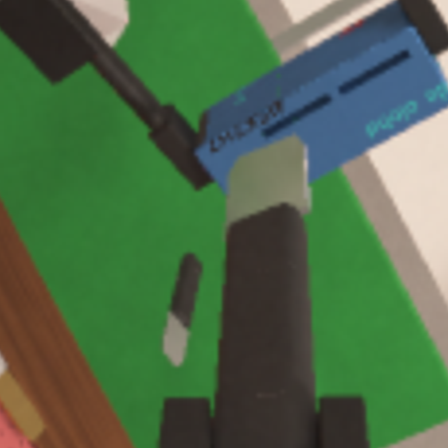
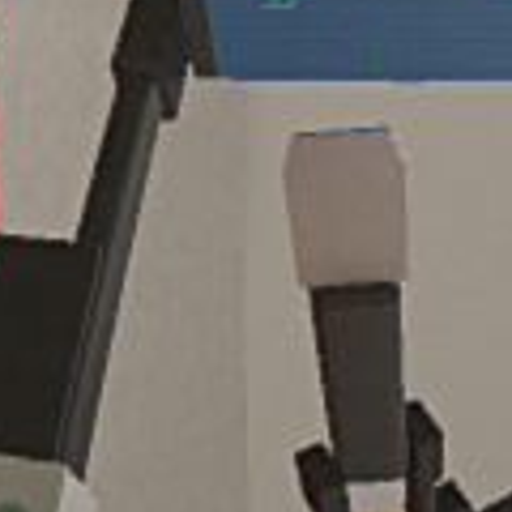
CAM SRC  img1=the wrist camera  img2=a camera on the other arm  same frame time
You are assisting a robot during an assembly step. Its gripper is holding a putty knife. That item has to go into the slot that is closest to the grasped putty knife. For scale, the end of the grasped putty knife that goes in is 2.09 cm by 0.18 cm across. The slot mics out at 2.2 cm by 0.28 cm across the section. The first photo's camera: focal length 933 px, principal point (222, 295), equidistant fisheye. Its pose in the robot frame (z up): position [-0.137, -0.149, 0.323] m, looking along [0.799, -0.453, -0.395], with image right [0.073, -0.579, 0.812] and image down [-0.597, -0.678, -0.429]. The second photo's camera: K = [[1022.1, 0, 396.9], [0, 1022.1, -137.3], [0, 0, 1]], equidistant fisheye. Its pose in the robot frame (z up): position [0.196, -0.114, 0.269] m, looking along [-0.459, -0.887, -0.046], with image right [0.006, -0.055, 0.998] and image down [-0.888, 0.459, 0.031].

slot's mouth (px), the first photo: (296, 116)
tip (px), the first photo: (267, 147)
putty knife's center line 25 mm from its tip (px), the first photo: (266, 194)
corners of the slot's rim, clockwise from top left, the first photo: (259, 131), (327, 92), (333, 101), (265, 139)
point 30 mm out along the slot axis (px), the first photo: (299, 167)
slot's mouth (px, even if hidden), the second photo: (387, 57)
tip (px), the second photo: (340, 131)
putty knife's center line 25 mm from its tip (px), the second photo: (349, 231)
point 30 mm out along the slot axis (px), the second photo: (392, 189)
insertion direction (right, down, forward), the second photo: [-0.03, -0.88, -0.47]
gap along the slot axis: 14.1 mm
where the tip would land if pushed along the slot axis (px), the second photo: (335, 66)
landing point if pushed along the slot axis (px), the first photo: (267, 124)
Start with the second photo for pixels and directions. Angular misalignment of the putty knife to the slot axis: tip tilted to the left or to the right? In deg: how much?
0°
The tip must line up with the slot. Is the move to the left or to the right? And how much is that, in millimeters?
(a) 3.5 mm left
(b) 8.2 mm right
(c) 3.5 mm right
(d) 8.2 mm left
b
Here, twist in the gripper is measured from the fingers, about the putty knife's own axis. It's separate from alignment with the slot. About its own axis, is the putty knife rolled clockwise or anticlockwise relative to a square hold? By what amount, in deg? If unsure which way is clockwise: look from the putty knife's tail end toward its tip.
23° anticlockwise
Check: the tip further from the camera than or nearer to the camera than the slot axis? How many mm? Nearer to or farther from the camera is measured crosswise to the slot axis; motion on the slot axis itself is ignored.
1.5 mm nearer
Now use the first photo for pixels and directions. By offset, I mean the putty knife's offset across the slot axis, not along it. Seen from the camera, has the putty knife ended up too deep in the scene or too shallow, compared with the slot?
Too deep
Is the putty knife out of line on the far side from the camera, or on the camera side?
On the far side from the camera, 2.2 mm.
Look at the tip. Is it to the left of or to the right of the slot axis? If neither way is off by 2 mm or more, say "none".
left
